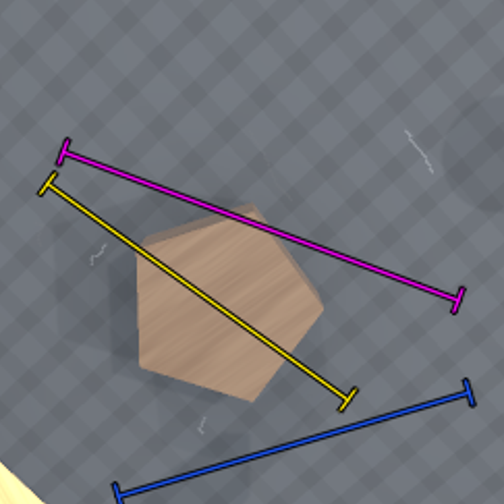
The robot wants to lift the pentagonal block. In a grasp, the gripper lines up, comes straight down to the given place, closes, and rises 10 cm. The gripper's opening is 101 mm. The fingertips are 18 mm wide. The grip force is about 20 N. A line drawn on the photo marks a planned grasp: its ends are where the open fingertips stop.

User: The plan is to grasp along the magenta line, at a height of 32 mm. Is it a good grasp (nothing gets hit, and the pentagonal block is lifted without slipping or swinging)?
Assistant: No
